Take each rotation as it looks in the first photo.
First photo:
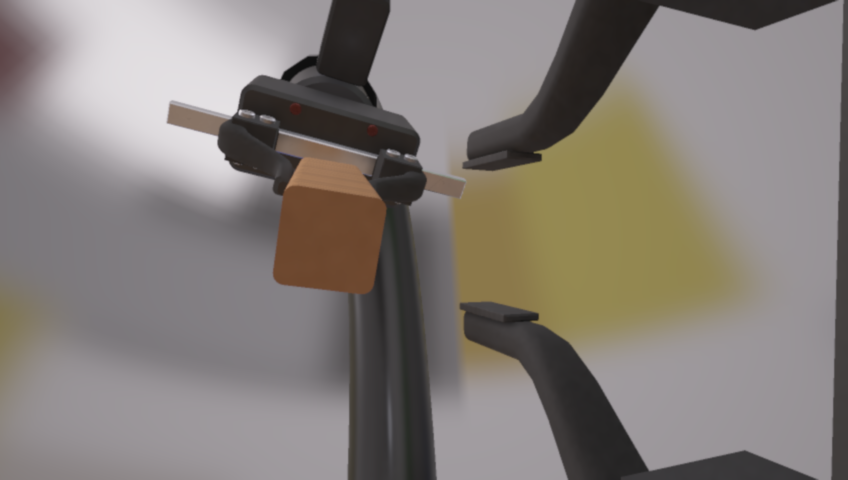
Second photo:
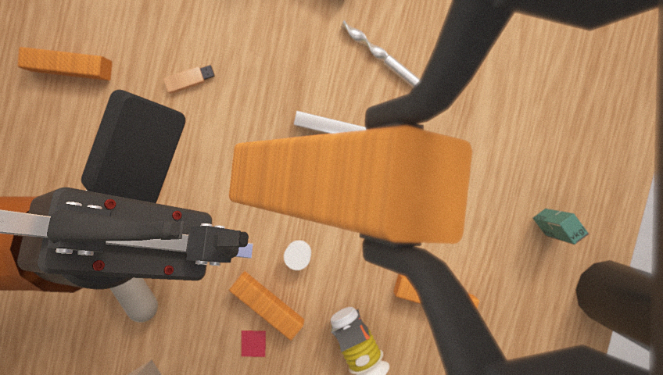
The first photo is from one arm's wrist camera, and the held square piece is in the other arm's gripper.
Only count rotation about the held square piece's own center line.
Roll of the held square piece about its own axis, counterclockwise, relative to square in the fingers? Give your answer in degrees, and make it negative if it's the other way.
+5
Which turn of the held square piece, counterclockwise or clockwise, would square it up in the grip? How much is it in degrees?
5° clockwise
